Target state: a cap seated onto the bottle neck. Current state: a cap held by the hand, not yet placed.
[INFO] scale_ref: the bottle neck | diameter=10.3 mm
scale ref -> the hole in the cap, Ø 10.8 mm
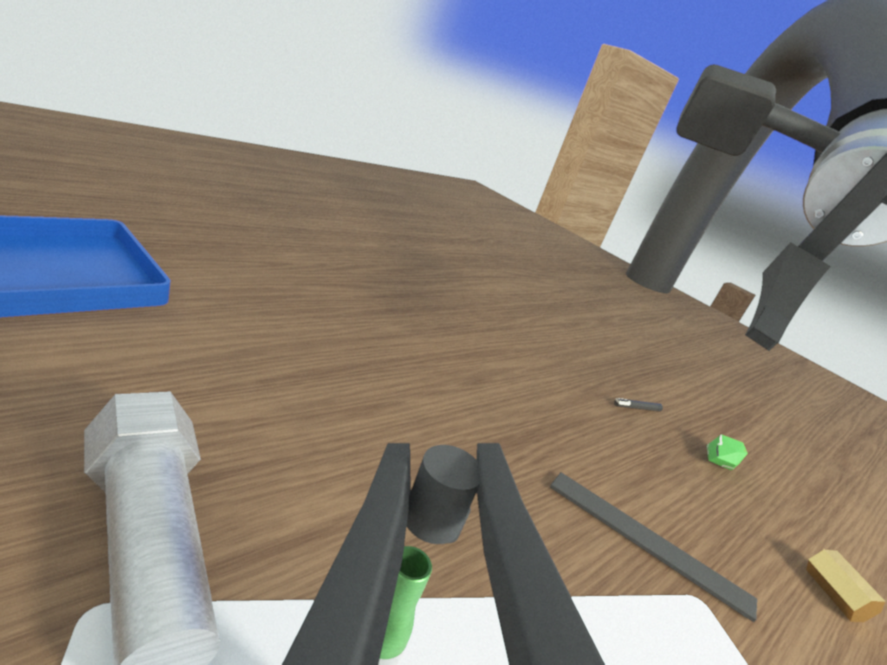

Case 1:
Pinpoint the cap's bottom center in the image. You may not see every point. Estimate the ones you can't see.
(431, 520)

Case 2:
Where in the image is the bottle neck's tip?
(412, 562)

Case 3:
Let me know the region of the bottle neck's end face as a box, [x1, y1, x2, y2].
[391, 545, 432, 581]

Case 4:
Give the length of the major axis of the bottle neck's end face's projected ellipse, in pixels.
43

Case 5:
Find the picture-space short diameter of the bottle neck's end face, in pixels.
34

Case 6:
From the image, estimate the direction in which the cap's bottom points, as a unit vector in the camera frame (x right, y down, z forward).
[-0.30, 0.85, 0.43]

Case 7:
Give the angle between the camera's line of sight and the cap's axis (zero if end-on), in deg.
46

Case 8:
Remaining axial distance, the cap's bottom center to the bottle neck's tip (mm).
7 mm

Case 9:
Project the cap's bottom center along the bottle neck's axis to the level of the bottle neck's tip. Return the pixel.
(422, 540)

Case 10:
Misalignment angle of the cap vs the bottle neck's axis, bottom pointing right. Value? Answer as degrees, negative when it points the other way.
0

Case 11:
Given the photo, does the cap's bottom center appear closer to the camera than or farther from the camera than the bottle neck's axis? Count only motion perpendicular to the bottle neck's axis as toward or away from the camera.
farther

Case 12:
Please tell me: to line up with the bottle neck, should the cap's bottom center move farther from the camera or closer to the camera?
closer

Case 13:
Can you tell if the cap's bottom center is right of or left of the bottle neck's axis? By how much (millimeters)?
0 mm
